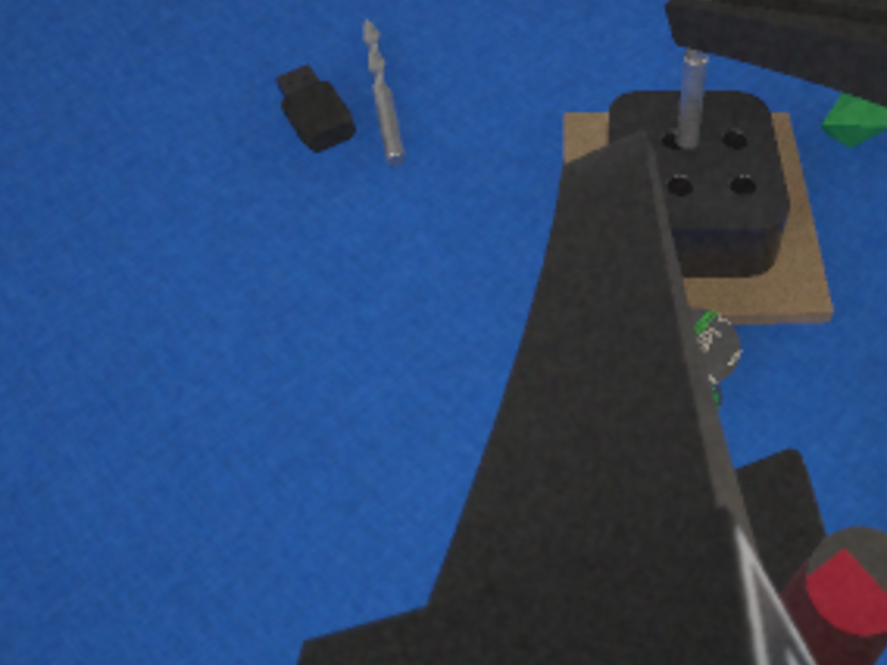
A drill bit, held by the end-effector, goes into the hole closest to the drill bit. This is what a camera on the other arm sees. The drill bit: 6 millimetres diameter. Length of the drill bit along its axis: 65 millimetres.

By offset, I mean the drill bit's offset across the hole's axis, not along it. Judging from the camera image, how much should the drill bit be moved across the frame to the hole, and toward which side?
4 mm toward the left
